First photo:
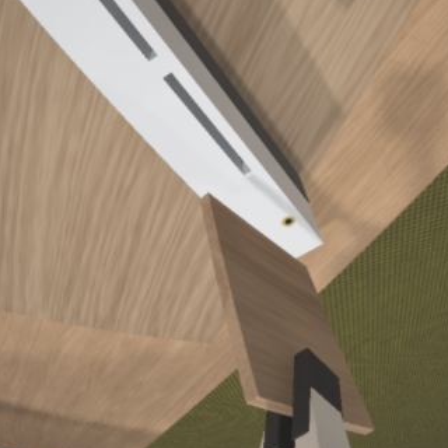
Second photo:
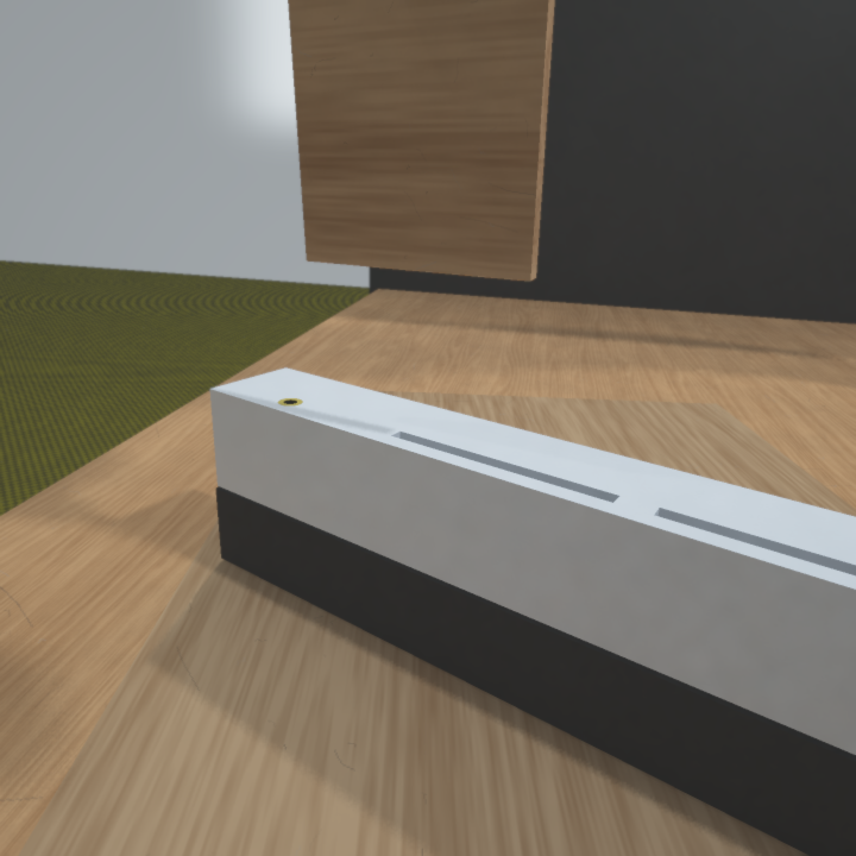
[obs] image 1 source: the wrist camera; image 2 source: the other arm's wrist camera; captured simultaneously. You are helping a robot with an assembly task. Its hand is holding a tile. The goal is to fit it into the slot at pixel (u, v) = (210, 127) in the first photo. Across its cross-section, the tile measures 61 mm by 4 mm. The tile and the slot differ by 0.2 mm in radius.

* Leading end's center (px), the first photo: (258, 236)
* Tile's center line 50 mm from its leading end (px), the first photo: (294, 342)
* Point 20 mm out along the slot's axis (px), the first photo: (213, 154)
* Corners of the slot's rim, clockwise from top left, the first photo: (162, 78), (171, 72), (251, 170), (243, 175)
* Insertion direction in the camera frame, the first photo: [-0.24, -0.64, 0.73]
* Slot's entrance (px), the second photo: (495, 463)
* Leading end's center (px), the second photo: (413, 269)
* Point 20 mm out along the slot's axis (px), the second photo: (502, 385)
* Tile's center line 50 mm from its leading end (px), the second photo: (411, 32)
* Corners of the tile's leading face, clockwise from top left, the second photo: (306, 261), (315, 259), (536, 278), (530, 281)
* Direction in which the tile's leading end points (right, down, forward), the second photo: [0.00, 0.92, 0.40]
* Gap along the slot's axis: 44.0 mm
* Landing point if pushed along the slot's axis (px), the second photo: (407, 436)
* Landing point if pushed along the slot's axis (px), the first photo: (242, 168)
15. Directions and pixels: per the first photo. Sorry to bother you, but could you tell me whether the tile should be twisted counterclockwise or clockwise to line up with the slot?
Clockwise
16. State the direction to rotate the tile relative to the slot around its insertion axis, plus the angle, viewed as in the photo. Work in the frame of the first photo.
clockwise, 8°
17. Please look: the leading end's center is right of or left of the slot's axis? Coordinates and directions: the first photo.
Right
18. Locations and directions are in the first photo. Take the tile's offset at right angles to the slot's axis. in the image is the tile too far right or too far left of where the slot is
too far right
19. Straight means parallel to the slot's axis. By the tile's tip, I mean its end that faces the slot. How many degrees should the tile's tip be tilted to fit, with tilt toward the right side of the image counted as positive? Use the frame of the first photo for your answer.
3°
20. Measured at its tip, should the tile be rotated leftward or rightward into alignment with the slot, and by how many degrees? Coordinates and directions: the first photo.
Rightward, 3°
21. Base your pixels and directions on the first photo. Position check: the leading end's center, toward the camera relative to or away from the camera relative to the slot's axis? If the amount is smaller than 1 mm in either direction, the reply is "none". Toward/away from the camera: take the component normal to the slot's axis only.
Away
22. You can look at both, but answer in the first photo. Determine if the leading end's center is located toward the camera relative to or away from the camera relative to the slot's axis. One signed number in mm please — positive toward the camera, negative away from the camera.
-24.7
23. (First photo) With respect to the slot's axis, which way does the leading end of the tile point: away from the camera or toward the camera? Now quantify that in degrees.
Away, 1 degree
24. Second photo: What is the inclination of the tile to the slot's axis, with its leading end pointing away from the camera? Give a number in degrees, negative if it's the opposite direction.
+3
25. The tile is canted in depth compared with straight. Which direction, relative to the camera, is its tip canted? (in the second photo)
Away from the camera
